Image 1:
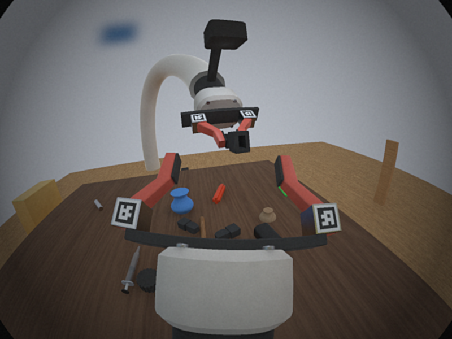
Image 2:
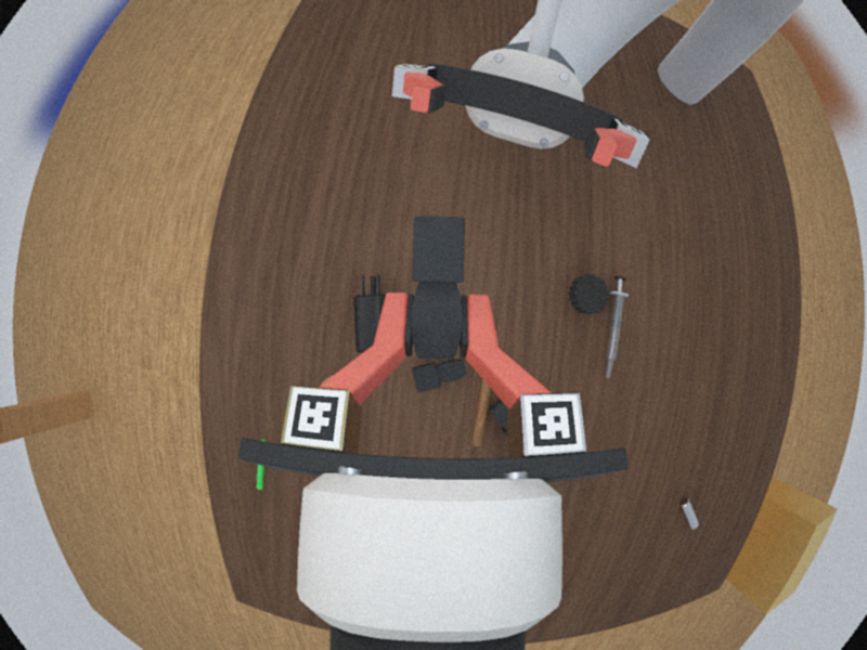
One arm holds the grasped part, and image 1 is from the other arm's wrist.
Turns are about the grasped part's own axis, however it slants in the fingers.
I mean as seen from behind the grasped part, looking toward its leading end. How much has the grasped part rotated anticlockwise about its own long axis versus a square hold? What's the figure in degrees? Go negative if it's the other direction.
0
